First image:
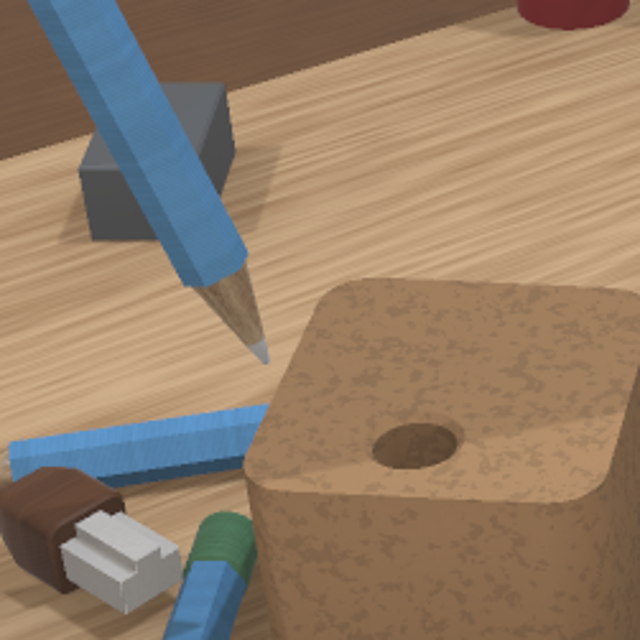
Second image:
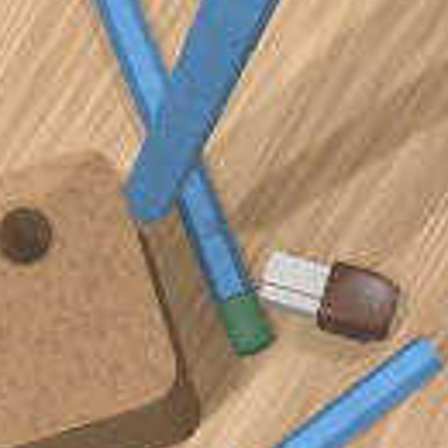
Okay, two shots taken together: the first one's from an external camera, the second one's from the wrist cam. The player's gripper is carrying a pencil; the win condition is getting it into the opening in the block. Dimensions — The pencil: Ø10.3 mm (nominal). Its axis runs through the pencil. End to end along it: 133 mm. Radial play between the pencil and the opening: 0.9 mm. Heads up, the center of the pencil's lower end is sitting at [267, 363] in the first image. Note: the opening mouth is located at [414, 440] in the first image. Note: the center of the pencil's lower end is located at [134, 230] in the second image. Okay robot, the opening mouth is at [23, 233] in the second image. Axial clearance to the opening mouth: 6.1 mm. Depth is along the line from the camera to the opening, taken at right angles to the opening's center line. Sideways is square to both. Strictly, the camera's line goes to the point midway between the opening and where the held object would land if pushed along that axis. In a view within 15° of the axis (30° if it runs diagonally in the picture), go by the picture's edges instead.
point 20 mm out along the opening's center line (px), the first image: [400, 325]
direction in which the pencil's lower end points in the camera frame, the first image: [0.31, 0.82, 0.48]
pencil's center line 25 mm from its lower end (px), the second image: [157, 179]
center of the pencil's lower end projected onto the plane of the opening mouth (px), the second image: [139, 240]
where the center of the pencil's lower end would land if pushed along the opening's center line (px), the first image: [272, 396]

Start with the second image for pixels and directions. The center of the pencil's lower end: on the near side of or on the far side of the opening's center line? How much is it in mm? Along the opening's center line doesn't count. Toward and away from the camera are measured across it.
near side, 14.4 mm

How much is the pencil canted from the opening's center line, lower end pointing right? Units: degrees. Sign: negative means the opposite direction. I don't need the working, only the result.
-18.5

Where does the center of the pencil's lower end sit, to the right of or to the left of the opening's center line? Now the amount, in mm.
right, 20.6 mm

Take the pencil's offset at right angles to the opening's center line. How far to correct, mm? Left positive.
20.6 mm
